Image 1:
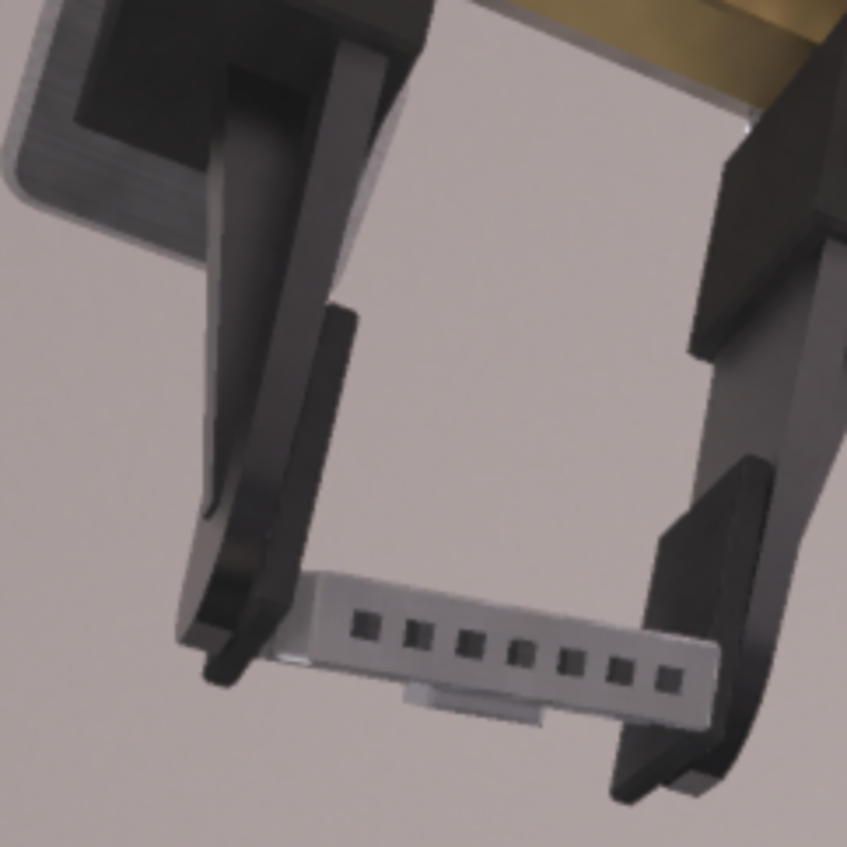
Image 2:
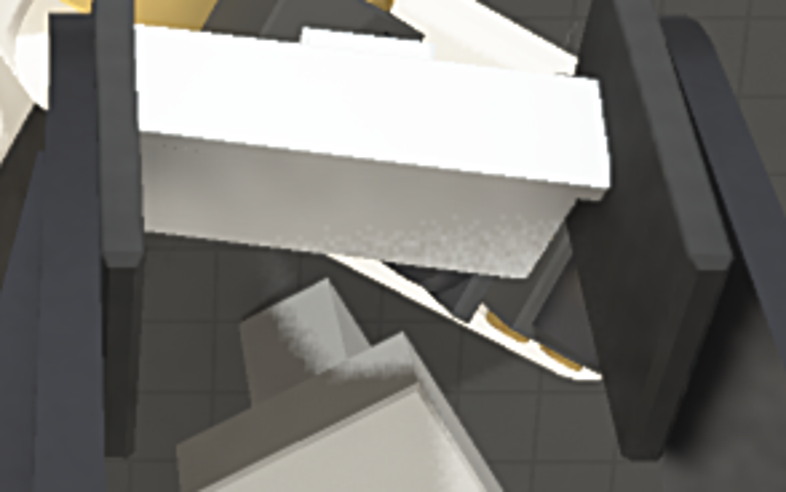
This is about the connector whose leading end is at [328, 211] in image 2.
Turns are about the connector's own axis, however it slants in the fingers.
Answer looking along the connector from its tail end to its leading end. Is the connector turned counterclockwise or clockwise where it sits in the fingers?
Clockwise
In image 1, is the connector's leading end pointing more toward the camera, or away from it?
Toward
